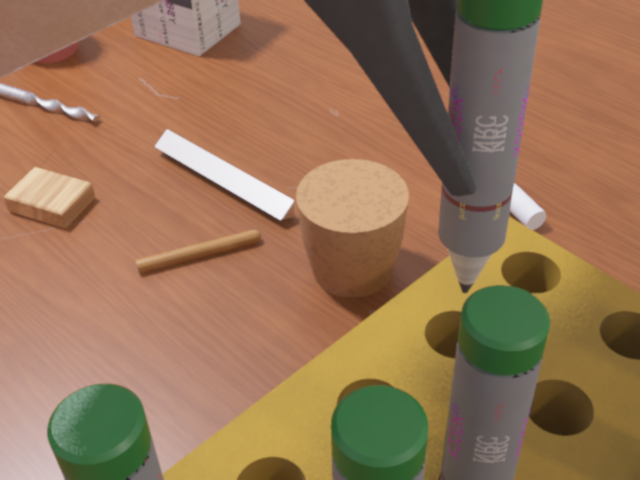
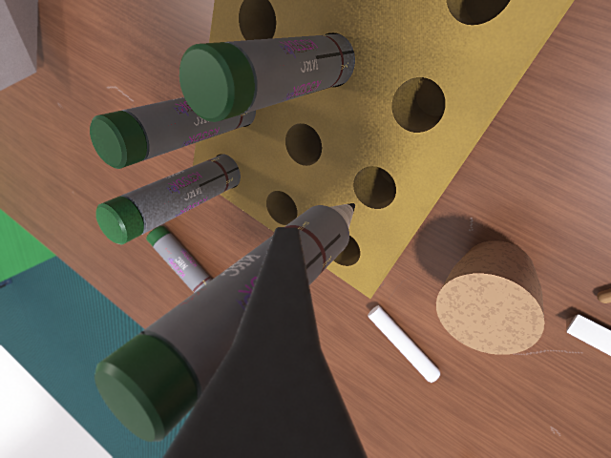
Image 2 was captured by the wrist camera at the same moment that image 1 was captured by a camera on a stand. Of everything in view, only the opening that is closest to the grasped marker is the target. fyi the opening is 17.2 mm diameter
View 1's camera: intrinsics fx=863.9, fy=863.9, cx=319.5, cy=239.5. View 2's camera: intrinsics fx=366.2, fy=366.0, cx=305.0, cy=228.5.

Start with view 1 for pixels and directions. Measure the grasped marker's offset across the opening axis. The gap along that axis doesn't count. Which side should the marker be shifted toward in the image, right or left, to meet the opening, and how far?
Left, 0.9 mm
